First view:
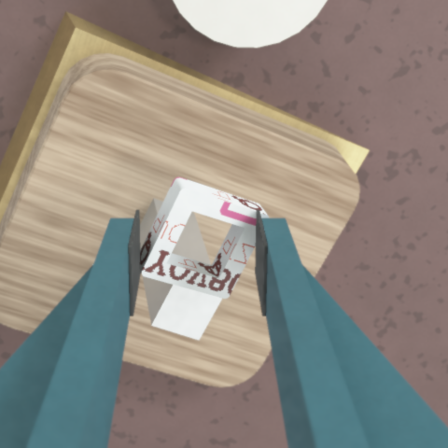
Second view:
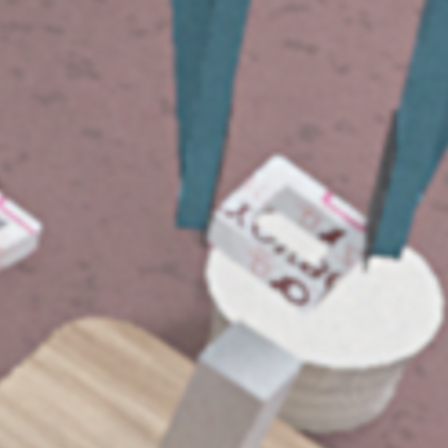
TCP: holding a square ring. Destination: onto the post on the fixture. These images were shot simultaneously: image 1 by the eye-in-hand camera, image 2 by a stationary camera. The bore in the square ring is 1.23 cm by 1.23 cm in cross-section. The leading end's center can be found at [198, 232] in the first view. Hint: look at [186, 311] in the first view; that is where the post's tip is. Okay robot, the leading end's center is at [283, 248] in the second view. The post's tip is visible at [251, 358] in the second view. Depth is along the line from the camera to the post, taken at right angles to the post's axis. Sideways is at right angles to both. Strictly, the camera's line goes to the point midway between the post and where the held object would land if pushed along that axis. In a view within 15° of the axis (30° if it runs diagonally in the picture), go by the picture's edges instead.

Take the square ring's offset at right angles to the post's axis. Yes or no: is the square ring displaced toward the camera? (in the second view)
No
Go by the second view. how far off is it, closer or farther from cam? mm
farther, 22.0 mm
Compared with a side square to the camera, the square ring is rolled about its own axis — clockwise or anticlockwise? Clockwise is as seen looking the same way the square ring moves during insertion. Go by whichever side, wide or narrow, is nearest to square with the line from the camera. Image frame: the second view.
Clockwise
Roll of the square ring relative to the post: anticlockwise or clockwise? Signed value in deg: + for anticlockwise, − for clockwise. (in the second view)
0
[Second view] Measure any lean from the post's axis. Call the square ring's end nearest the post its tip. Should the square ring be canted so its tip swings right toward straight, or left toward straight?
Right
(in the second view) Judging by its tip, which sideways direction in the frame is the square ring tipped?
Left
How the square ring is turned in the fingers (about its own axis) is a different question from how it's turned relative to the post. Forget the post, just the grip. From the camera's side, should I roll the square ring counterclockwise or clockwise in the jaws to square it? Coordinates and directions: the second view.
counterclockwise
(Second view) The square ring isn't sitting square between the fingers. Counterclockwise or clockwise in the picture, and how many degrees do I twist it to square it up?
Counterclockwise, 26°
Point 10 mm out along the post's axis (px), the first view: [193, 338]
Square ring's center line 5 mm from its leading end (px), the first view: [204, 243]
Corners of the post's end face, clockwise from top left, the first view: [174, 282], [222, 298], [198, 340], [151, 325]
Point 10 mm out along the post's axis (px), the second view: [273, 314]
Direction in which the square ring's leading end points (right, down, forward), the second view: [-0.25, 0.61, 0.75]
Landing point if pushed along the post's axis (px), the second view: [275, 264]
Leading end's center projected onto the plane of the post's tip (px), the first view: [195, 224]
